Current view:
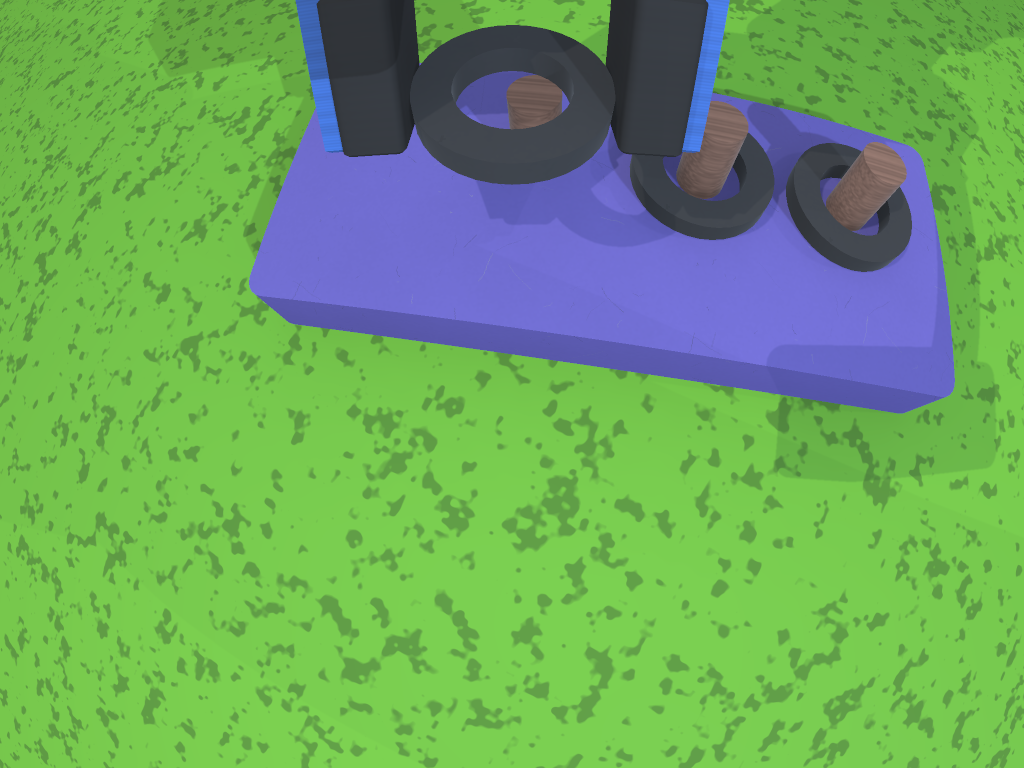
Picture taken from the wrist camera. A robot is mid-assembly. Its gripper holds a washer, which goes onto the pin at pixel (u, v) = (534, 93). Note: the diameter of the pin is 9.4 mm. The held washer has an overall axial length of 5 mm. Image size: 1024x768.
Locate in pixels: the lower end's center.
[512, 108]
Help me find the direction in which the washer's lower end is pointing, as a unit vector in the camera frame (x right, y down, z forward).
[0.00, 0.28, 0.96]
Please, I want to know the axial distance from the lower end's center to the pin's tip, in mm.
10.0 mm
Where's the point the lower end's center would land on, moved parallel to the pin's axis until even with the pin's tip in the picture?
[516, 151]
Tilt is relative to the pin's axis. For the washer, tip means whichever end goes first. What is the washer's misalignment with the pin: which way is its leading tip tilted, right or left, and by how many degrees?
Left, 3.5 degrees
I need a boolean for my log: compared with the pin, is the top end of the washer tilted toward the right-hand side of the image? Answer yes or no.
yes
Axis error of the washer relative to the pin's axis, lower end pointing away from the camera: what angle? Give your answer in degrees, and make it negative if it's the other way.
-1.1
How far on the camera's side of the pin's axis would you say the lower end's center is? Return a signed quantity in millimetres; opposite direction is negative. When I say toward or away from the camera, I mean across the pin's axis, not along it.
12.4
